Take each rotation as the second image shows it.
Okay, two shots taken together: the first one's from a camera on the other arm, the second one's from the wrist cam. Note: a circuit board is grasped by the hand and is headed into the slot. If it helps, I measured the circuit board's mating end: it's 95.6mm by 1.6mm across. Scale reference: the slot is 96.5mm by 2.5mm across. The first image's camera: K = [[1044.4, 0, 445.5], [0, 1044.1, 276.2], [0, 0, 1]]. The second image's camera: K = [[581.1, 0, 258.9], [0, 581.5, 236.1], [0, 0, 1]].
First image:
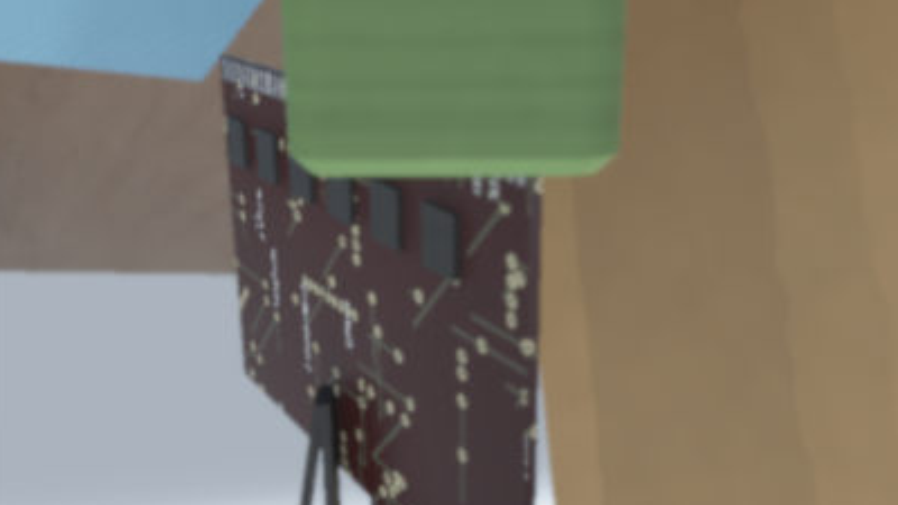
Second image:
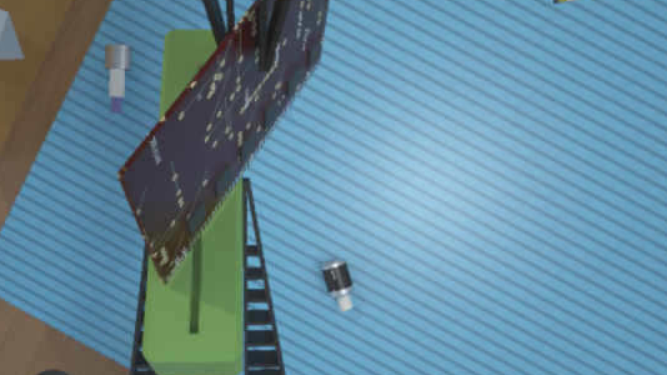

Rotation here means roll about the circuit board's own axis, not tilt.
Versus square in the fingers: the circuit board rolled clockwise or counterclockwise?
clockwise
